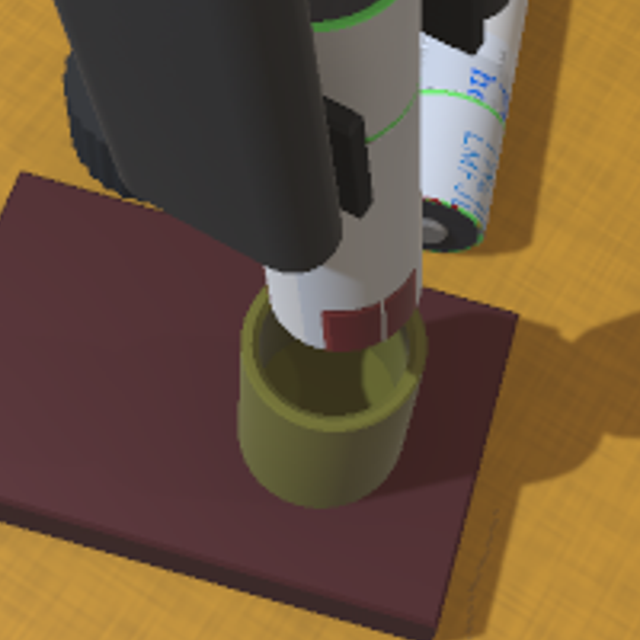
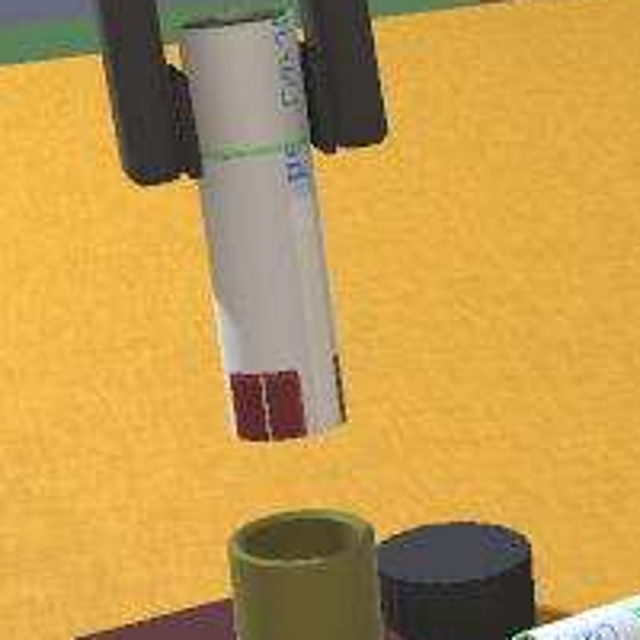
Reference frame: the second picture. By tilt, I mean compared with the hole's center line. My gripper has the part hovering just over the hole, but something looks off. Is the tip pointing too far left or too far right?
Too far right.

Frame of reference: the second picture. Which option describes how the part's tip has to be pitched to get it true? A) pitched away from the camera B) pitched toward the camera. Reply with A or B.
A

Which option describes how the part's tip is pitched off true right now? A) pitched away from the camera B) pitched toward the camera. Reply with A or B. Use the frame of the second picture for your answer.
B
